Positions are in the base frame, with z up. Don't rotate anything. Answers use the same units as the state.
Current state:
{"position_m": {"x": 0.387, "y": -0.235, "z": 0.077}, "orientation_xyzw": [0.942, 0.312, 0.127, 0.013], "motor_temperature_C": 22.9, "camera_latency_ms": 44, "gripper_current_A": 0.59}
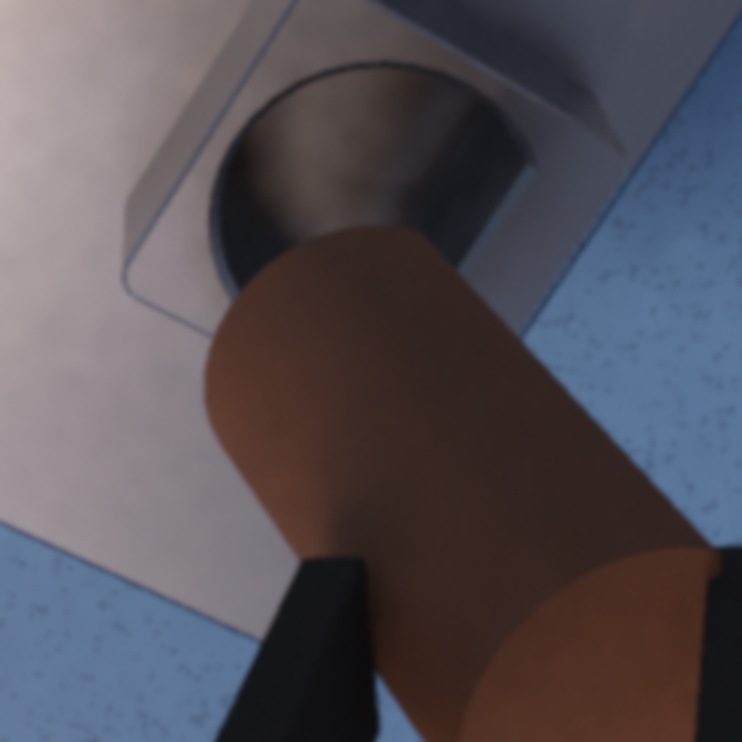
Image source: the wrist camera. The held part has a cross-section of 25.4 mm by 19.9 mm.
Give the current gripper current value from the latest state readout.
0.59 A
